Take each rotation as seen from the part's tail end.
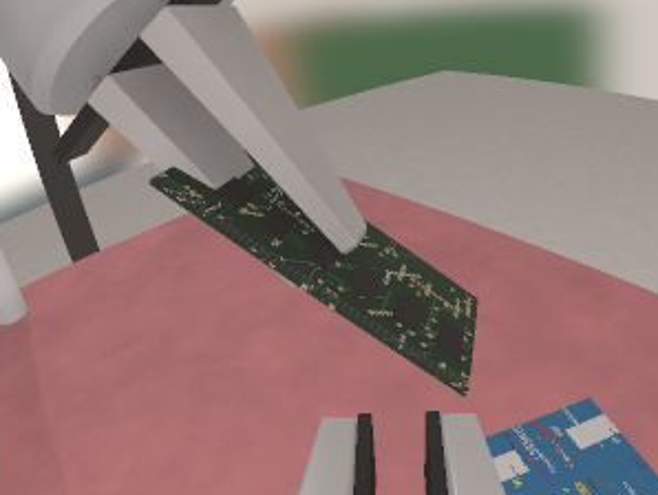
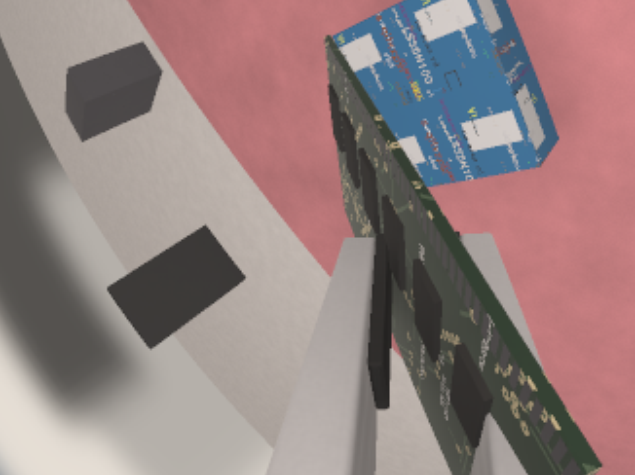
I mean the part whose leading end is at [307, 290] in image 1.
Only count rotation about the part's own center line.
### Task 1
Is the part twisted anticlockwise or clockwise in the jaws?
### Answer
clockwise

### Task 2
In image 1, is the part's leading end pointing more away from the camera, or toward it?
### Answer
toward
